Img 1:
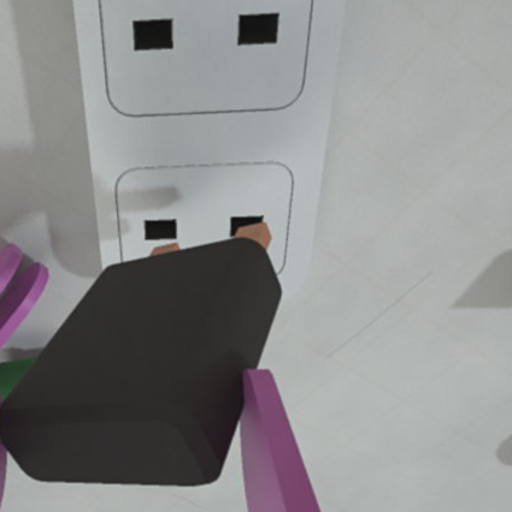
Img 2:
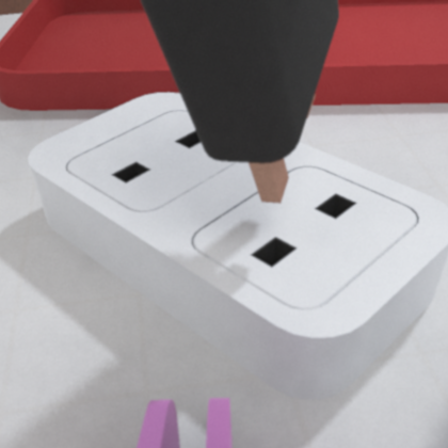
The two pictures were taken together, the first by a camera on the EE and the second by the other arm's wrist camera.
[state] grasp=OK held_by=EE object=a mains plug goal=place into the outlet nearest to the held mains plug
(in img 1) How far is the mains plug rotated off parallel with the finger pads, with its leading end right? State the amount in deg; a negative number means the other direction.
21
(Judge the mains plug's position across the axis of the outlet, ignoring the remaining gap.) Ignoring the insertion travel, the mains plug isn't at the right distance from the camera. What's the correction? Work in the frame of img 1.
Move it farther from the camera.
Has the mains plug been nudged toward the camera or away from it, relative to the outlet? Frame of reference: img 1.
Toward it
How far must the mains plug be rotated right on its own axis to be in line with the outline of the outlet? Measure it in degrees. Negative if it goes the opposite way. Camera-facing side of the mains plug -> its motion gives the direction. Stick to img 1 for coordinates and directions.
23
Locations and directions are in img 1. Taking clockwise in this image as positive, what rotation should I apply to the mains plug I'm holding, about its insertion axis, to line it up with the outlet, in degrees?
+23°
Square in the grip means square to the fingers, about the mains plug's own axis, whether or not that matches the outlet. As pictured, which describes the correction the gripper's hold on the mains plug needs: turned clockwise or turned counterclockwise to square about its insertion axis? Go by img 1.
It needs to be turned clockwise.
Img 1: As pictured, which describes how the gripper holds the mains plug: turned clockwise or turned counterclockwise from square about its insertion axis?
It's held turned counterclockwise from square.
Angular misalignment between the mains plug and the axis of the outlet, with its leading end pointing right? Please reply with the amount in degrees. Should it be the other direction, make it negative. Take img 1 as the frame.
21
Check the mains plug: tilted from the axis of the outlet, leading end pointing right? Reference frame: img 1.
yes
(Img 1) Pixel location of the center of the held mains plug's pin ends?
[211, 241]
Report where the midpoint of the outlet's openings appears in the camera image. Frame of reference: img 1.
[203, 228]
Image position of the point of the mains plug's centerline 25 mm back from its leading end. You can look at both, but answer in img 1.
[174, 306]
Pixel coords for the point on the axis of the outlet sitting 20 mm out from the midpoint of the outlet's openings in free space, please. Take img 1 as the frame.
[209, 272]
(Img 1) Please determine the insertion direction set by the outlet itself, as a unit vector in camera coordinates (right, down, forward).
[0.01, -0.59, 0.81]
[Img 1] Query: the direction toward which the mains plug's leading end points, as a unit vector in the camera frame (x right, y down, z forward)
[0.37, -0.57, 0.73]
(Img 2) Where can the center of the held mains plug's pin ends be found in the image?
[289, 148]
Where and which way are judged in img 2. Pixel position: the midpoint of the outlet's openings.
[306, 227]
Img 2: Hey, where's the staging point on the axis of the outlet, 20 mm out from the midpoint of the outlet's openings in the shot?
[314, 145]
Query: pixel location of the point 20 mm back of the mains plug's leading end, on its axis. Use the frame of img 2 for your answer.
[270, 68]
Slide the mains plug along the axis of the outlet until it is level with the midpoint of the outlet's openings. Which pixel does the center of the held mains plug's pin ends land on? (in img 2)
[285, 215]
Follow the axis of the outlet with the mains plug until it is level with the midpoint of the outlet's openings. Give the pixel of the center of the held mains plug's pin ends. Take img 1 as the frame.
[205, 206]
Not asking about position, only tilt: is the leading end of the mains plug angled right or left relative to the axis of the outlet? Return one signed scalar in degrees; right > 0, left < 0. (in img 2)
12
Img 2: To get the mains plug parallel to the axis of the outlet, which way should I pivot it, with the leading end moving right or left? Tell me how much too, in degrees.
12° left
